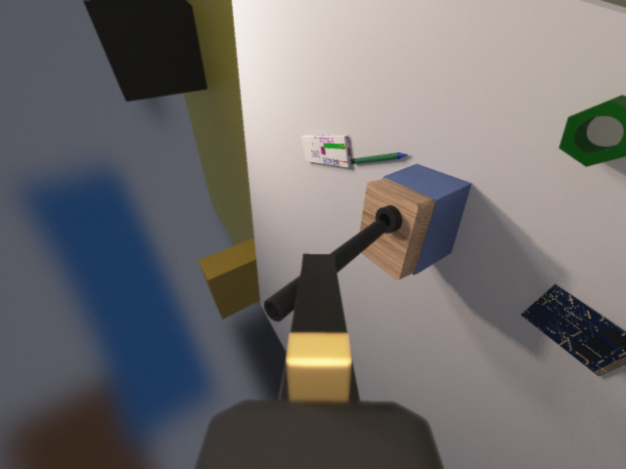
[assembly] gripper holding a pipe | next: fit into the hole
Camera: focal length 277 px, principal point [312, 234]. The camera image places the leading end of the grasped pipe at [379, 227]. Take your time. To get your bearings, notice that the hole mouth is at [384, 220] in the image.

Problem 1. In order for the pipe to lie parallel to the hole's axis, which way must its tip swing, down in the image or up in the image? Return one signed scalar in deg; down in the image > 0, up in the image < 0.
10
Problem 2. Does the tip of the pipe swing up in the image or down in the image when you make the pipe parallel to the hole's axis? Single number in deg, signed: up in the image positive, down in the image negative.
-10
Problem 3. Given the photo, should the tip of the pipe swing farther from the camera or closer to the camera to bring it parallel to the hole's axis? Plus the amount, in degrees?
closer, 19°
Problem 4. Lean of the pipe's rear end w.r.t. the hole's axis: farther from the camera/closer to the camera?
closer
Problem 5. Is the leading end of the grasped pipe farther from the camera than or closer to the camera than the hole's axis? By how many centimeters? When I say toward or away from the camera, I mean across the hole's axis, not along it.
closer, 0.33 cm
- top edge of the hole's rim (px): [382, 213]
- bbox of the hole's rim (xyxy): [379, 213, 390, 227]
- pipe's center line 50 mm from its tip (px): [351, 249]
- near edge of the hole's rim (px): [389, 218]
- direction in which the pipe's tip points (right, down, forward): [0.59, -0.34, 0.73]
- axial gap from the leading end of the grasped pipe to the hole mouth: 1.08 cm
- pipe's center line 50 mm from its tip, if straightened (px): [332, 243]
